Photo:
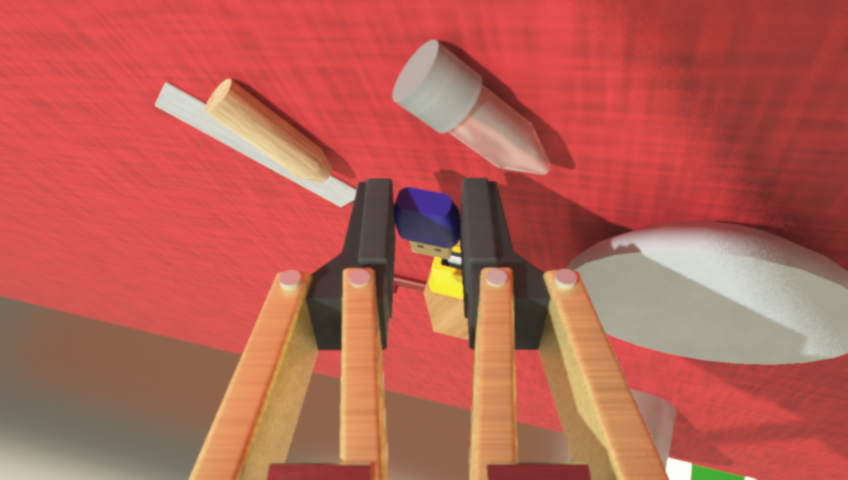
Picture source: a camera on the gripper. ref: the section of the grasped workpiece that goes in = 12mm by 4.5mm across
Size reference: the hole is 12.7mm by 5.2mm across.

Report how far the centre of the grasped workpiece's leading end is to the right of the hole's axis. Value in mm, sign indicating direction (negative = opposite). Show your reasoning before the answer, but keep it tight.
Tip at (432, 249), hole at (461, 261)
Gap along the axis ≈ 16.8 mm
Pushed straight in, it lands at (436, 270)
Its miss has a component of 25.9 px to the left
Scale that way ≈ 3.02 px/mm
Offset = 25.9 / 3.02 = 8.6 mm
Final answer: -8.6
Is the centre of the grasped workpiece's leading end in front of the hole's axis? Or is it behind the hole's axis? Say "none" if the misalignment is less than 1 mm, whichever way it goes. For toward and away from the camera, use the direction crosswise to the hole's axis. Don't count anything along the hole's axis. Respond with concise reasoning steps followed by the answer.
Tip at (432, 249), hole at (461, 261)
Gap along the axis ≈ 16.8 mm
Pushed straight in, it lands at (436, 270)
Its miss has a component of 5.9 px toward the viewer
Scale that way ≈ 2.77 px/mm
Offset = 5.9 / 2.77 = 2.1 mm
Final answer: in front
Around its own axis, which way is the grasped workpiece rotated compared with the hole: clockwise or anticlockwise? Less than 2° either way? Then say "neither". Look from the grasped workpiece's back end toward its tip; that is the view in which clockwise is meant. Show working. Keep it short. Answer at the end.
Across its tip, its midline runs from (413, 245) to (451, 253)
Matched to the hole, that would run from (413, 245) to (451, 253)
So it's rolled about 0°
Final answer: neither
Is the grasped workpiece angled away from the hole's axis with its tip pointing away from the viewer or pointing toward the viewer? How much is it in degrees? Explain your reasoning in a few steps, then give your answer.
Tip at (432, 249)
20 mm back along its center line: (426, 219)
If it were straight, that would be at (426, 219)
The difference has a component of 0.0 px away from the viewer
At about 3.21 px/mm, that's 0.0 / 3.21 = 0.0 mm
Its back end leans asin(0.0 / 20) = 0° that way
Final answer: 0°
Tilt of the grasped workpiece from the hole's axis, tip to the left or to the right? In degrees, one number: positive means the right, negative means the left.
0
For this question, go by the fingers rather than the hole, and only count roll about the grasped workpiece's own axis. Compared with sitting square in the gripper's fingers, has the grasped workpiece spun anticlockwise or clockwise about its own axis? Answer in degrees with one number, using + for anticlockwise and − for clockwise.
-15
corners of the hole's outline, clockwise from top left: (445, 250), (482, 258), (478, 272), (441, 264)
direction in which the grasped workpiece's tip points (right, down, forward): [0.09, 0.43, 0.90]
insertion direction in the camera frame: [0.09, 0.43, 0.90]
